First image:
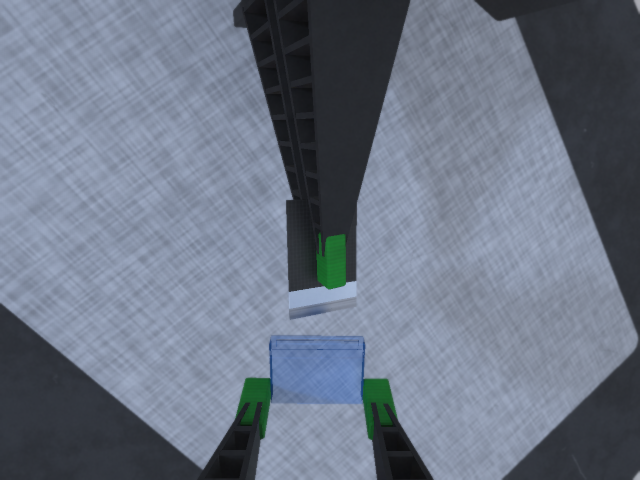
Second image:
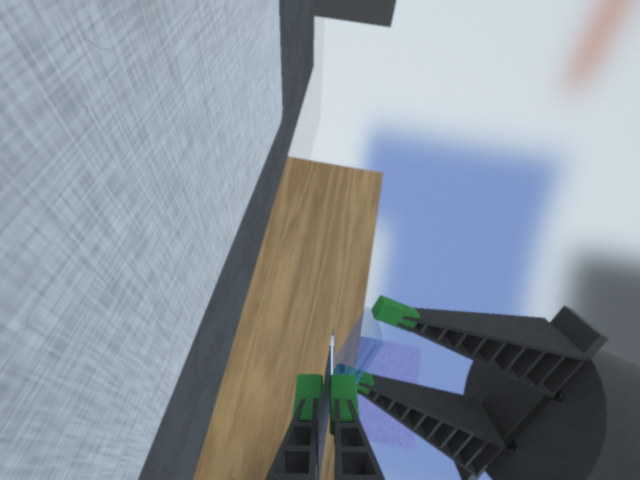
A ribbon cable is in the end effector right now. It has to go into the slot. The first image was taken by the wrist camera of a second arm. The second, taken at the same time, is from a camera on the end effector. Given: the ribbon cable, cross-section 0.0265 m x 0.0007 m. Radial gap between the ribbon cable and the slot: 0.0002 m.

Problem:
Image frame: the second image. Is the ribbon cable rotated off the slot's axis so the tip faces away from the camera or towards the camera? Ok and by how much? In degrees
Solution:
2.1° away
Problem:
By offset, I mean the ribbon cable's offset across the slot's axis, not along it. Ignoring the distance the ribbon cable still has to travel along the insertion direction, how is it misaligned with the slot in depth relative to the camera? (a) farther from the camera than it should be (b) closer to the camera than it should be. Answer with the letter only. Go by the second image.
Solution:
b
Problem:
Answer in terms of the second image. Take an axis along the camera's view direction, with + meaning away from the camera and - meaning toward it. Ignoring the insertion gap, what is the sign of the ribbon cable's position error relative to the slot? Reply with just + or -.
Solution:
-
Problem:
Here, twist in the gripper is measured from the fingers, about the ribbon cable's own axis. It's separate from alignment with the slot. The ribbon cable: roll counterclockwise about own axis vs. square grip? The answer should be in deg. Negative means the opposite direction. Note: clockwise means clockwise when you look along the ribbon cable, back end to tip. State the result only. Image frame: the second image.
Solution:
-0.2
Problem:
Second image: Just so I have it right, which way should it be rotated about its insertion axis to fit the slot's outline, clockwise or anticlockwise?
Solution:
Clockwise
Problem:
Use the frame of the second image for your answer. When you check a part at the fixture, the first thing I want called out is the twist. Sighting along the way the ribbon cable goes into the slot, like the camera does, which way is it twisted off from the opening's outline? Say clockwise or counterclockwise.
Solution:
counterclockwise
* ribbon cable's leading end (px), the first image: (324, 312)
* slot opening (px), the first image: (317, 339)
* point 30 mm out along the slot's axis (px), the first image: (318, 252)
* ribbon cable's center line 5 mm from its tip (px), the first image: (324, 299)
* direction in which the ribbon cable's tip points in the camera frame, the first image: [0.01, 0.98, 0.19]
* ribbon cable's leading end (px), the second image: (333, 359)
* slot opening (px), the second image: (358, 370)
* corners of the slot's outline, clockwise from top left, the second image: (374, 345), (376, 346), (344, 395), (342, 394)
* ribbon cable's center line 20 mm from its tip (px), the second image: (326, 398)
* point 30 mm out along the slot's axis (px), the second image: (365, 437)
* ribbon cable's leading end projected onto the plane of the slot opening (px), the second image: (333, 354)
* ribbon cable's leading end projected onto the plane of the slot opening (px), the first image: (324, 319)
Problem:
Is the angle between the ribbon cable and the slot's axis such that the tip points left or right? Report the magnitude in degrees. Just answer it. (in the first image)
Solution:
1.3° right
